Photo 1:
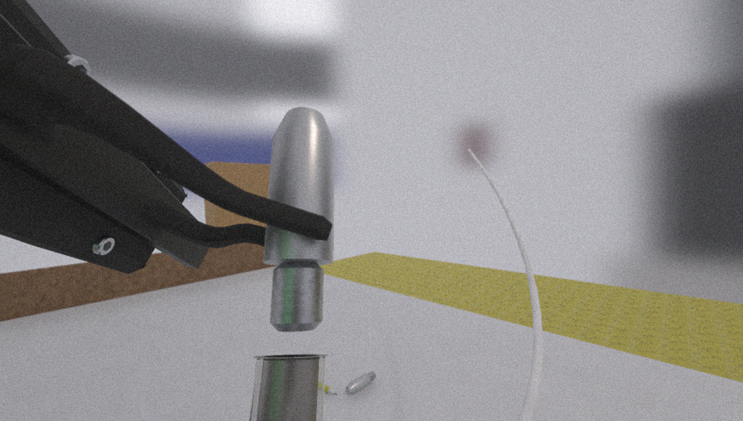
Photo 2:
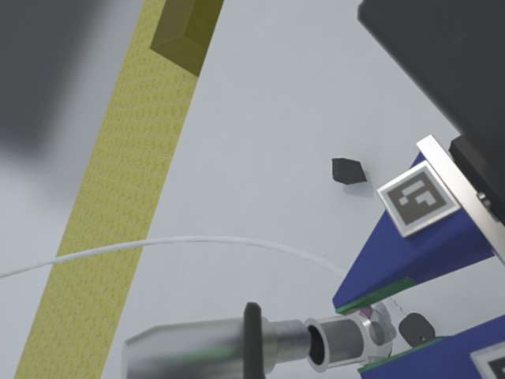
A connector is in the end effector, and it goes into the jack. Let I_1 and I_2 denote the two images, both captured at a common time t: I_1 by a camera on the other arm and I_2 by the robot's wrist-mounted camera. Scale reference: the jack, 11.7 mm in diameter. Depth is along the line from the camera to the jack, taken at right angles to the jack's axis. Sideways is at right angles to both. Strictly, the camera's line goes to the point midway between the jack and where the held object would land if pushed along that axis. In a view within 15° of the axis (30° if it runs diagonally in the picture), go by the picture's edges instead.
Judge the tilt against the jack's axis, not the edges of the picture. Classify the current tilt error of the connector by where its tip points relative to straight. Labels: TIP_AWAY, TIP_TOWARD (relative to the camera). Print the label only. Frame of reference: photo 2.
TIP_AWAY
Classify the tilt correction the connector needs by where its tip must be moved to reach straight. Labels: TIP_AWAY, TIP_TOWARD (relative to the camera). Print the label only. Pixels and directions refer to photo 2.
TIP_TOWARD
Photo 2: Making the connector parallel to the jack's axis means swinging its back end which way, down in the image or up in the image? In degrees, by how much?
1° down
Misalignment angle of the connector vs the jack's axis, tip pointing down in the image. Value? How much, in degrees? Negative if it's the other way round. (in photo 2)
+1
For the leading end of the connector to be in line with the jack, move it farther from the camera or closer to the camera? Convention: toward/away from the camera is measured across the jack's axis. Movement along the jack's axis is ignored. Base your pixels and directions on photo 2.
Farther
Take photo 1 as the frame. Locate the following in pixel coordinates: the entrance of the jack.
(292, 356)
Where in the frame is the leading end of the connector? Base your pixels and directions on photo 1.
(296, 329)
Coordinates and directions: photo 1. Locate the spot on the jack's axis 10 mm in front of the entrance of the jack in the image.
(295, 307)
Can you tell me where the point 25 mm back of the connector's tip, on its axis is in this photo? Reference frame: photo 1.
(301, 215)
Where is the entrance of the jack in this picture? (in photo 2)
(314, 344)
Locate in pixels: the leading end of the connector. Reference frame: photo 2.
(303, 338)
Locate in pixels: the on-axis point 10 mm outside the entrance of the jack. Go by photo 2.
(285, 349)
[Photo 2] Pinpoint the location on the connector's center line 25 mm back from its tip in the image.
(226, 349)
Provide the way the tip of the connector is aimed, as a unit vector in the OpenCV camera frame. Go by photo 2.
[0.89, 0.08, 0.46]
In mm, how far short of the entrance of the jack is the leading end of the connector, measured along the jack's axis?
5 mm
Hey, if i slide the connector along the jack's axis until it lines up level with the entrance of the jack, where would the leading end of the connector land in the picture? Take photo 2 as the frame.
(318, 335)
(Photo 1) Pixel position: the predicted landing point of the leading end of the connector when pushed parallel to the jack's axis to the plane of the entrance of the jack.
(294, 357)
